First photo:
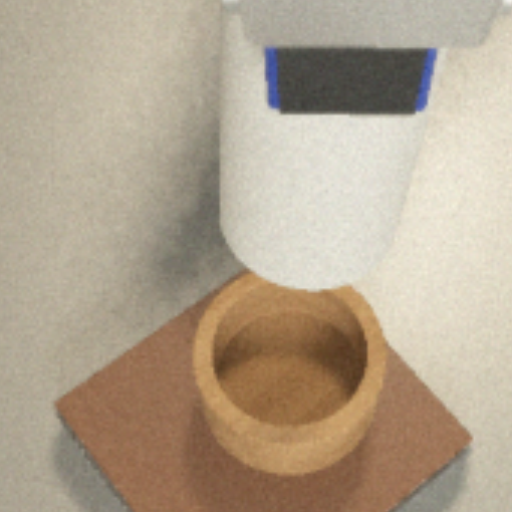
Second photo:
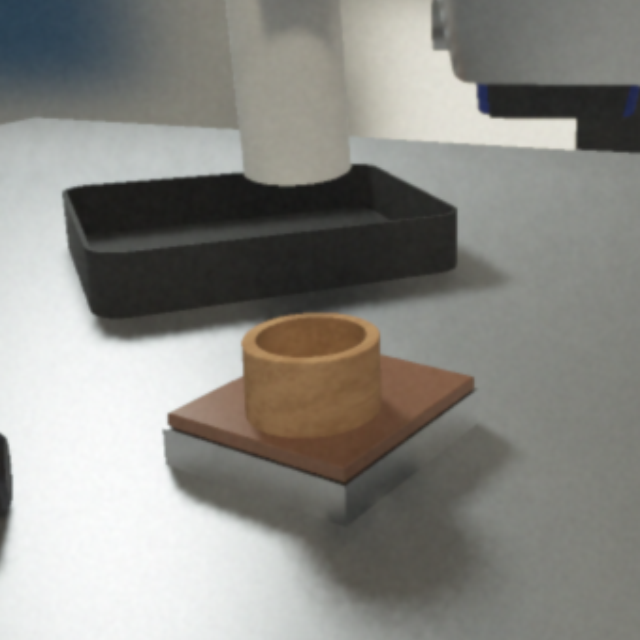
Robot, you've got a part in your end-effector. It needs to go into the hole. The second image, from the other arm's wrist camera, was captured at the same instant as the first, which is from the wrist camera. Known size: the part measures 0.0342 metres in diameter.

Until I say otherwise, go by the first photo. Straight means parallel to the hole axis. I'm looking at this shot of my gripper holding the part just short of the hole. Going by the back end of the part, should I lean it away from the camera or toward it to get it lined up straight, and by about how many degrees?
Toward the camera, 5°
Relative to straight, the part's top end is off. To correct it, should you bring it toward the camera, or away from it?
toward
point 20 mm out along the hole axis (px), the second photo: (309, 281)
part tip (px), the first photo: (309, 212)
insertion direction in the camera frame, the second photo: [-0.02, 0.97, 0.26]
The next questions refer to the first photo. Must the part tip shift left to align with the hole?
yes
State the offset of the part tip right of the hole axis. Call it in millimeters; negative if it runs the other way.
+3
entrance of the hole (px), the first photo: (290, 351)
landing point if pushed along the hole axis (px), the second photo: (304, 342)
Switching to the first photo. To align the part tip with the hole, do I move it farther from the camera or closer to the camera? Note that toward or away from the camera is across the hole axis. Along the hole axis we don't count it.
closer
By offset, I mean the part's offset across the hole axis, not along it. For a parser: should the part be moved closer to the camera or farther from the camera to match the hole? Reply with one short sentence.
It should be moved closer to the camera.
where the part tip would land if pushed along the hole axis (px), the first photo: (303, 333)
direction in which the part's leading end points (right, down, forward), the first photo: [-0.09, 0.49, 0.87]
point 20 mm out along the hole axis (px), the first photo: (290, 319)
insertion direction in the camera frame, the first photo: [-0.03, 0.41, 0.91]
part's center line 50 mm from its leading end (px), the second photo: (284, 13)
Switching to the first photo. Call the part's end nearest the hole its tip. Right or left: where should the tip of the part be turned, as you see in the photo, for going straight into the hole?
right
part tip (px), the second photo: (297, 168)
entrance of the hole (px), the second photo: (311, 336)
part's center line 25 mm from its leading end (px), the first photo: (321, 128)
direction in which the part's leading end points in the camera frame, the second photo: [-0.01, 0.93, 0.36]
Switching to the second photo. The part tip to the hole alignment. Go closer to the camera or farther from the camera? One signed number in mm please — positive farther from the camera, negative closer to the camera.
+5
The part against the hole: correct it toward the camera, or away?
away
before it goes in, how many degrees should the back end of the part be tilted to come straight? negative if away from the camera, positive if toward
-6°
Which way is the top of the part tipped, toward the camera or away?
toward
